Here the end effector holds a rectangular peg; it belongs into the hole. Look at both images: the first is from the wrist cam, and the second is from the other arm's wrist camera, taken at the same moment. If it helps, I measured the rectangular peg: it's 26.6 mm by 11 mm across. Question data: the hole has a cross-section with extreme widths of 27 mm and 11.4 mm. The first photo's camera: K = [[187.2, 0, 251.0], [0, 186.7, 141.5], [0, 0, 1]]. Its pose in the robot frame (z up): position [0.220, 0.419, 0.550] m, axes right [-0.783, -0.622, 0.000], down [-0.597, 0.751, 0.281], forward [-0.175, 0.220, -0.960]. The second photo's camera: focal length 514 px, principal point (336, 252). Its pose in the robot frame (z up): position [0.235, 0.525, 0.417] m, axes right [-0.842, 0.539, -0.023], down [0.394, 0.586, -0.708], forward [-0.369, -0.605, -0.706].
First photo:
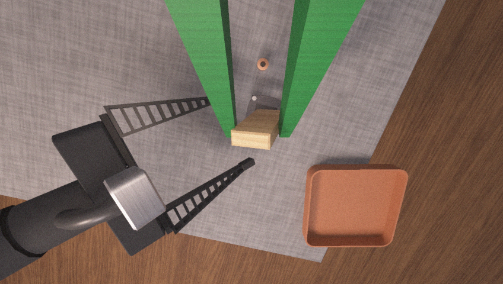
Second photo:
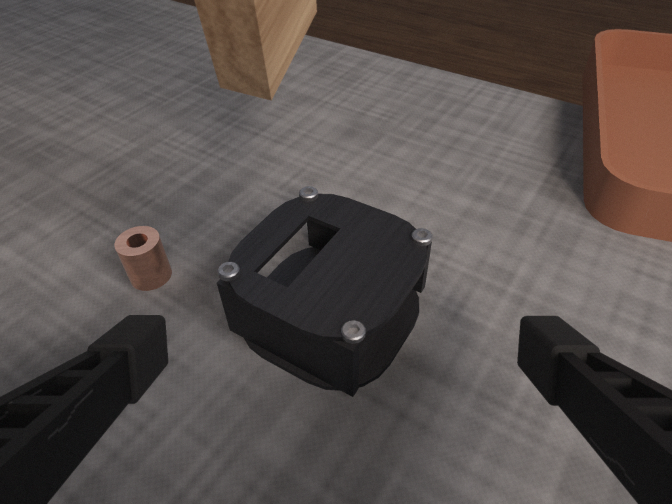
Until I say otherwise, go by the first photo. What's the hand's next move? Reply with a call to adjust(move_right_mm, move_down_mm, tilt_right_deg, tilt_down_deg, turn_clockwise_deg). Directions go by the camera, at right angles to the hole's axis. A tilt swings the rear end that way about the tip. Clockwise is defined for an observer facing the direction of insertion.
adjust(-0.6, 2.0, 18, -6, 13)
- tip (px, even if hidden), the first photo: (271, 115)
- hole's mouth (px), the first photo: (265, 110)
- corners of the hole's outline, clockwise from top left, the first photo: (256, 103), (277, 108), (275, 117), (254, 112)
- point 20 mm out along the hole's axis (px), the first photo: (267, 112)
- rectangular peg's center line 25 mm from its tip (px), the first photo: (264, 122)
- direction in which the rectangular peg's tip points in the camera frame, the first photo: [0.30, -0.37, 0.88]
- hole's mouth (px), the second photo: (298, 249)
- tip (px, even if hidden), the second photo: (271, 52)
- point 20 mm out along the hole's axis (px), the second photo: (293, 194)
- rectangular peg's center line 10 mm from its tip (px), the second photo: (264, 11)
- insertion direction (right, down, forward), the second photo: [0.02, 0.71, 0.71]
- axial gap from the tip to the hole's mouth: 57 mm
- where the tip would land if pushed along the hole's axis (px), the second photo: (293, 246)
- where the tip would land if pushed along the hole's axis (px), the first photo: (266, 108)

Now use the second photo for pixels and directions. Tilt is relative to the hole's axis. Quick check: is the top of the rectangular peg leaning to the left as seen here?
Yes.

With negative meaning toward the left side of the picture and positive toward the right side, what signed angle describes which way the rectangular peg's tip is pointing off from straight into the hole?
+2°
